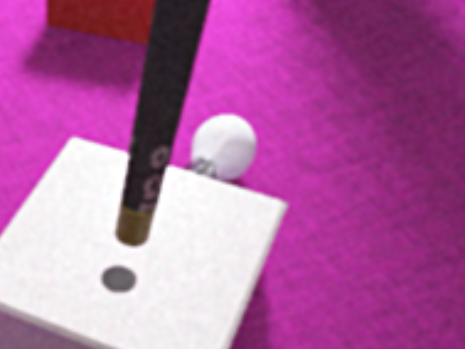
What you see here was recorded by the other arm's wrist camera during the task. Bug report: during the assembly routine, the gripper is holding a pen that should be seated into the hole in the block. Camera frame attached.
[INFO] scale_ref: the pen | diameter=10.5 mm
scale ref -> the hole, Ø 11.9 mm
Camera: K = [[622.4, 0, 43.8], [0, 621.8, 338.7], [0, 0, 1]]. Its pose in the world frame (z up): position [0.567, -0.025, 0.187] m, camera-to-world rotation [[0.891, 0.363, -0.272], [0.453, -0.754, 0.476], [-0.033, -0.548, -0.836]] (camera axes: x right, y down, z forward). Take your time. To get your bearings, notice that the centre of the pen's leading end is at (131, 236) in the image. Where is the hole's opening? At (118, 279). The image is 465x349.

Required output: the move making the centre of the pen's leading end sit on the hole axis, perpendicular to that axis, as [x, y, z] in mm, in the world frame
[-2.7, 1.2, 0.0]

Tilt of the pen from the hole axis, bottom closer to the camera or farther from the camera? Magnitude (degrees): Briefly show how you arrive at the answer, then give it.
Bottom at (131, 236)
50 mm back along its center line: (166, 76)
If it were straight, that would be at (151, 74)
The difference has a component of 0.5 px closer to the camera
At about 2.85 px/mm, that's 0.5 / 2.85 = 0.2 mm
Its rear end leans asin(0.2 / 50) = 0° that way
Final answer: 0°

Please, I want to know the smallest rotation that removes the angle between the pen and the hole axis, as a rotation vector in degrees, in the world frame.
[1, -4, 0]

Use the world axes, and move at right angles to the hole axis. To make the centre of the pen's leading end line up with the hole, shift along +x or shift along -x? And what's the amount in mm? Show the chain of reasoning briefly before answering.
Move right ≈ -2.2 mm, along [0.95, 0.31, 0.00]
Move farther from the camera ≈ 2.0 mm, along [-0.31, 0.95, 0.00]
x: -2.2 × 0.95 + 2.0 × -0.31 = -2.7 mm
Final answer: -x, 2.7 mm

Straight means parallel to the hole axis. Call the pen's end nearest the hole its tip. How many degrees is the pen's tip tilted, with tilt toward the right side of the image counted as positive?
-4°

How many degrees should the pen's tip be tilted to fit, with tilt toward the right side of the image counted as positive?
4°

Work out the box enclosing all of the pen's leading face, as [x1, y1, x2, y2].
[116, 225, 146, 247]

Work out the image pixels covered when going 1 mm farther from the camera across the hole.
2.5

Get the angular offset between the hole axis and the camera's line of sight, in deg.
39°

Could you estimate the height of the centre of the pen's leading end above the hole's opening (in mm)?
21.9 mm

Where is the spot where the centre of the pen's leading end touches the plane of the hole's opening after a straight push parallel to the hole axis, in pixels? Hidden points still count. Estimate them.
(125, 284)

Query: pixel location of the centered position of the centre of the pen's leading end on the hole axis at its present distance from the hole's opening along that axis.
(124, 230)
